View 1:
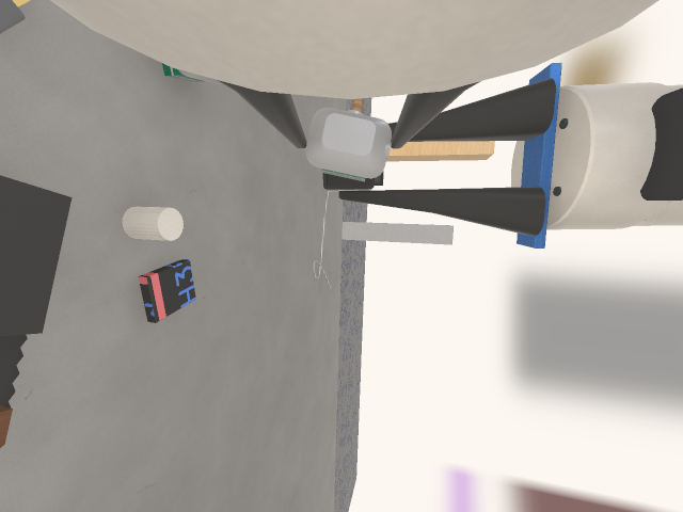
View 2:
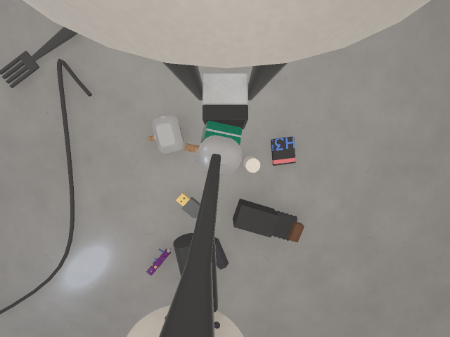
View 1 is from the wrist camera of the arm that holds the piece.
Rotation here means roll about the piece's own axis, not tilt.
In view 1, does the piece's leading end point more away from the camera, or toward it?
away
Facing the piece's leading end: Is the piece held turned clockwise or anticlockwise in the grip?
anticlockwise
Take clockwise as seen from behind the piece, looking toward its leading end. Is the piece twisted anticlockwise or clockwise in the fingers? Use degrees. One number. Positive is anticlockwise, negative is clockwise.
-12
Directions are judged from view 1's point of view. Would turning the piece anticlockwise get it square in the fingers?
yes
